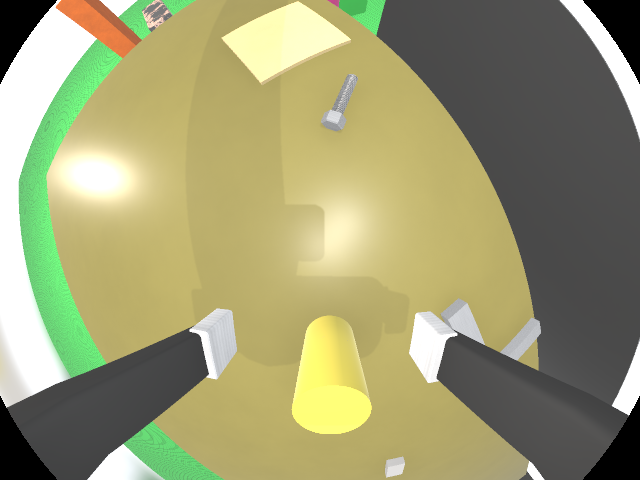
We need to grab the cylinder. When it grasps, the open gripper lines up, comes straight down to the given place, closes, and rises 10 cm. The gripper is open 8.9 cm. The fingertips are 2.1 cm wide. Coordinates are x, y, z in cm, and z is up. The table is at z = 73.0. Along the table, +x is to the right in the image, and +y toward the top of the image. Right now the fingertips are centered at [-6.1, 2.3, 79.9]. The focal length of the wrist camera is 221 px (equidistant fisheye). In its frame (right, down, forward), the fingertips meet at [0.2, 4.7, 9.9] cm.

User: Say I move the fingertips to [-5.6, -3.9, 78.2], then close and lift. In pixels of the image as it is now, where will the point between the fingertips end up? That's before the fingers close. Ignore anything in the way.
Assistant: [331, 403]

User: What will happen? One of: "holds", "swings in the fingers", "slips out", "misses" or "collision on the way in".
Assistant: slips out

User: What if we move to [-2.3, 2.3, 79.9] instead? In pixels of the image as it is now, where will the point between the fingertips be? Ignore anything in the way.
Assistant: [400, 334]

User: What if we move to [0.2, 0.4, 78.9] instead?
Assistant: [430, 350]

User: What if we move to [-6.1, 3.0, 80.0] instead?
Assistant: [323, 326]

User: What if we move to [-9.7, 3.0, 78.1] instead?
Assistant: [258, 308]
